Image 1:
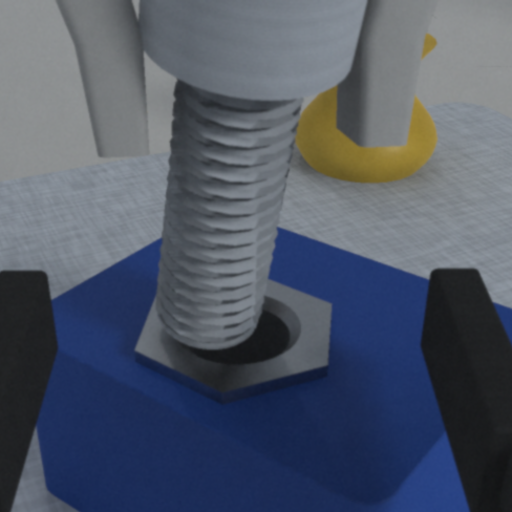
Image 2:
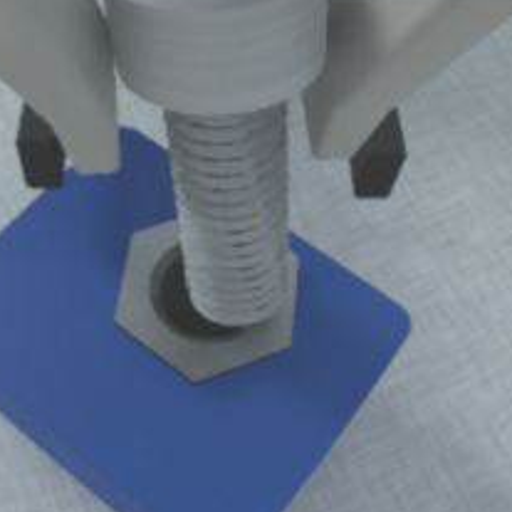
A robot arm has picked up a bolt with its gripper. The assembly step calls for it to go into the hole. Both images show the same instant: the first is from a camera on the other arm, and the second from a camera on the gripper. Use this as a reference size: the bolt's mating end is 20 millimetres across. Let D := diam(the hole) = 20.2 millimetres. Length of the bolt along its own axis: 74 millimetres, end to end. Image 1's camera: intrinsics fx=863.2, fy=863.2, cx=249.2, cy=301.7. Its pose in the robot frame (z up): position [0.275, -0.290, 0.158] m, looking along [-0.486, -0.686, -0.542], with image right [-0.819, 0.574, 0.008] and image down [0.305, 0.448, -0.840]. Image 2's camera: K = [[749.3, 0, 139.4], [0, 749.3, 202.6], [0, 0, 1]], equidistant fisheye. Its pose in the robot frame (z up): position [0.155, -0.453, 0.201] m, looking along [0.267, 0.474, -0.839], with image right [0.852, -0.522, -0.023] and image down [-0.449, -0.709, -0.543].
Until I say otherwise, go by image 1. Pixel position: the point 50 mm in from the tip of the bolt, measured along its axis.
[241, 78]
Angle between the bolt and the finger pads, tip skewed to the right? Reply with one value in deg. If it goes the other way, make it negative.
-6
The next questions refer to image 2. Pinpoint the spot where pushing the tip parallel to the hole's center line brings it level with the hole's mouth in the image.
[236, 292]
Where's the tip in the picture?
[238, 287]
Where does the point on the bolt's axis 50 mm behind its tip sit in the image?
[223, 82]
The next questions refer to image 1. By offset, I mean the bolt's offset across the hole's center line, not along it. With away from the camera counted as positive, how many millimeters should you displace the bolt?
-1.0 mm
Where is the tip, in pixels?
[207, 313]
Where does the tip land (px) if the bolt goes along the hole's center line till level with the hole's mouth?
[207, 323]
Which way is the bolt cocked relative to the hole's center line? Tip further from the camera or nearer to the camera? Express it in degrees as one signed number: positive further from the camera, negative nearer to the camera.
+12
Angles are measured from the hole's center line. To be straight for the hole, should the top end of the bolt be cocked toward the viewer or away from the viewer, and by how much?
Away from the viewer, 12°
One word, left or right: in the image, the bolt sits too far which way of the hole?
left
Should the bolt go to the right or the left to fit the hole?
It should go to the right.
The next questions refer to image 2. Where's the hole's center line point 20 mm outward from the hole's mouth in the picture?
[215, 238]
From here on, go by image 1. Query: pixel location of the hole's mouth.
[237, 326]
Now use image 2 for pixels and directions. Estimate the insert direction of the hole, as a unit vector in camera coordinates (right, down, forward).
[0.02, 0.54, 0.84]
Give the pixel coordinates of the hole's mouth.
[209, 288]
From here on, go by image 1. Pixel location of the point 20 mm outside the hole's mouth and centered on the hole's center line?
[237, 232]
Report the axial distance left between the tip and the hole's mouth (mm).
2.3 mm
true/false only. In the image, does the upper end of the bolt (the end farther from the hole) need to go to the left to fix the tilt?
true
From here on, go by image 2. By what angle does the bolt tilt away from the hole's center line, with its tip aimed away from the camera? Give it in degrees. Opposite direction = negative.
-11
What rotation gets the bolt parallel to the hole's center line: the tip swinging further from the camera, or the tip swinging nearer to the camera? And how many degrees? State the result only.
Further, 11 degrees
